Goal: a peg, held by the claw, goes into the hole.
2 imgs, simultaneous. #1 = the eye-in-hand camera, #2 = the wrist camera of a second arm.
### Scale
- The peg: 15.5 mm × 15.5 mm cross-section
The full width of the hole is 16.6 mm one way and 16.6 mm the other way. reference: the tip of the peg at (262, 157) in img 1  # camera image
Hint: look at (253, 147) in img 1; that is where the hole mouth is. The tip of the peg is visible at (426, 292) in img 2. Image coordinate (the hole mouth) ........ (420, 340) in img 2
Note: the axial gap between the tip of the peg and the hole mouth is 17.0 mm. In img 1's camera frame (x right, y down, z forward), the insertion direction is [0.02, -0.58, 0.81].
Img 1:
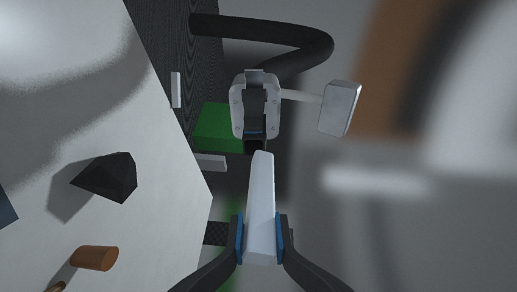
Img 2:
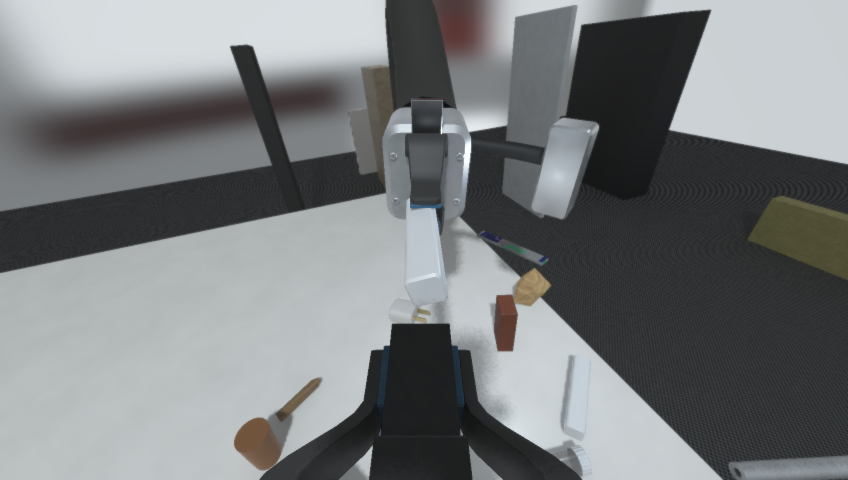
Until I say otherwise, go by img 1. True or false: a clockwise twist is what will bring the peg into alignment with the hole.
False
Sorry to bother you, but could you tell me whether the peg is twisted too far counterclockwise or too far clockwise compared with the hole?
Clockwise
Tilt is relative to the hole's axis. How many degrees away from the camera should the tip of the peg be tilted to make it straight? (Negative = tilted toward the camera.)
2°
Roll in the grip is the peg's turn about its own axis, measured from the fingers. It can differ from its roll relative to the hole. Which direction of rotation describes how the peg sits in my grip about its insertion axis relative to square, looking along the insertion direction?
Clockwise
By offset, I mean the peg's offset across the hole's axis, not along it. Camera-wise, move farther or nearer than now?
Farther
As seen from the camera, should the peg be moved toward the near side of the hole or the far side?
far
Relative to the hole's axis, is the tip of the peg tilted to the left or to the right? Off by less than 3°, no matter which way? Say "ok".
ok
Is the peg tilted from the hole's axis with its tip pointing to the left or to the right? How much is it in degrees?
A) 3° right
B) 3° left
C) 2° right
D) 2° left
C
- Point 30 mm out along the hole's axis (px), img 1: (252, 170)
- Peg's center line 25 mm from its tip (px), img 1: (261, 180)
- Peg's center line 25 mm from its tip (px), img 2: (424, 255)
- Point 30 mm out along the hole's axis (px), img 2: (420, 283)
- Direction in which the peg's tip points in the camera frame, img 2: [0.03, 0.55, -0.84]
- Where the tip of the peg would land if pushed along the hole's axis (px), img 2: (427, 326)
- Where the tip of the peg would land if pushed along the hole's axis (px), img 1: (262, 145)
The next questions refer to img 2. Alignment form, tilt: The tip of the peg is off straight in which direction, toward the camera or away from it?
The tip is off straight by 2° toward the camera.
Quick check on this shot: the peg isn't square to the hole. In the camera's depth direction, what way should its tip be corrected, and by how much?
Away from the camera, 2°
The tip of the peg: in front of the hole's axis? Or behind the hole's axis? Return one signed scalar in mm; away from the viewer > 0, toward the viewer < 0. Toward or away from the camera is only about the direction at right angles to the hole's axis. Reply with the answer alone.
-7.8
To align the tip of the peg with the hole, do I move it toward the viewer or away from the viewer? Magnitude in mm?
7.8 mm away
